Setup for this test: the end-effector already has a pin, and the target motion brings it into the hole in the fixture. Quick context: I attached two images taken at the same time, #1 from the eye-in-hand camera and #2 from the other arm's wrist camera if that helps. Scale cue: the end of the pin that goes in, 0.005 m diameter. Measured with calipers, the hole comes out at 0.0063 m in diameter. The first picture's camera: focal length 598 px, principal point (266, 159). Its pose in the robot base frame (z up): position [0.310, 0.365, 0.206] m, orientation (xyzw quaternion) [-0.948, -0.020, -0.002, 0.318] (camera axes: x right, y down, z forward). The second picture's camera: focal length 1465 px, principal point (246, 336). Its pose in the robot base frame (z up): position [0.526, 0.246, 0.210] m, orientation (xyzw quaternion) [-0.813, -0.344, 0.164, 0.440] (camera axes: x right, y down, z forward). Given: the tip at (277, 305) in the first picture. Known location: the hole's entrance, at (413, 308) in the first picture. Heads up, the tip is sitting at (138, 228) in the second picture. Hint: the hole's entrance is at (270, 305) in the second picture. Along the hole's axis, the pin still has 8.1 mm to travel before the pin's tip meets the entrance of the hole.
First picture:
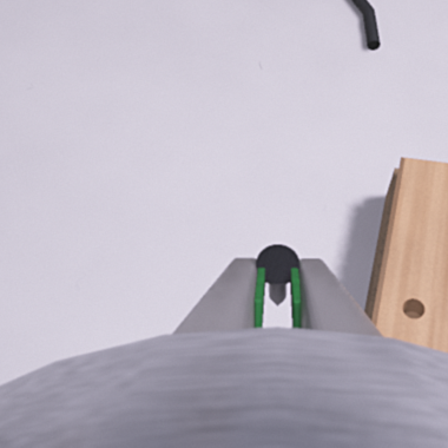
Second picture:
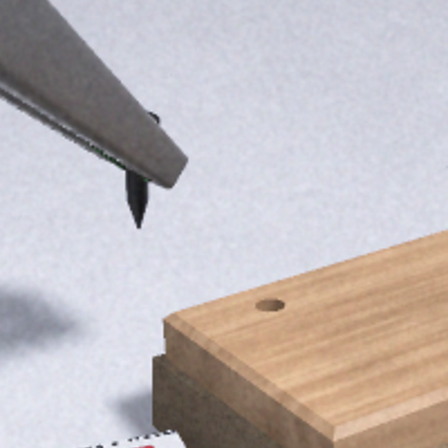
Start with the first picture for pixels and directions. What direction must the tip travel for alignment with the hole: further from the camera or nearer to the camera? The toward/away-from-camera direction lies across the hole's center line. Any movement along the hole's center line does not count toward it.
further

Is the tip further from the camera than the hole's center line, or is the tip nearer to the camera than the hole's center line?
nearer

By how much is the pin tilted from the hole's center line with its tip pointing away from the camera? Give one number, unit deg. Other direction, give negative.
3

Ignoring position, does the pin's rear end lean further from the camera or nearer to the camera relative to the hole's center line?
nearer

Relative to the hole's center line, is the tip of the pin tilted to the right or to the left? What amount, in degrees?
7 deg left

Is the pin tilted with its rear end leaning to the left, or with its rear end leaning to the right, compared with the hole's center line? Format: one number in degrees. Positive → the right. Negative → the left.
7

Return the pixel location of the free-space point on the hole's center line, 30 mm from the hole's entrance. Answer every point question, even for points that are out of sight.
(420, 255)

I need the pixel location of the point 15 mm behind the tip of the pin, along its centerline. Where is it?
(277, 282)

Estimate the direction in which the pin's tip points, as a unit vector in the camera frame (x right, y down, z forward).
[0.01, 0.59, 0.81]

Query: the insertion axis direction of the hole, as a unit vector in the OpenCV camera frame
[0.13, 0.63, 0.77]

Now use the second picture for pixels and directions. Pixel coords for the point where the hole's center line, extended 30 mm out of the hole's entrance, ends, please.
(264, 169)

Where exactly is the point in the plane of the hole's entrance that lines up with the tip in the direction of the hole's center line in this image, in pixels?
(141, 261)

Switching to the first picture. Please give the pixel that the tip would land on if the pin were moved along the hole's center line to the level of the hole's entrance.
(280, 317)

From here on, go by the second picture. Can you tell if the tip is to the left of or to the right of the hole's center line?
left

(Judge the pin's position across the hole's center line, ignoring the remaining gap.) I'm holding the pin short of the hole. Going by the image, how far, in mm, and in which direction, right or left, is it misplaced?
27.1 mm, left
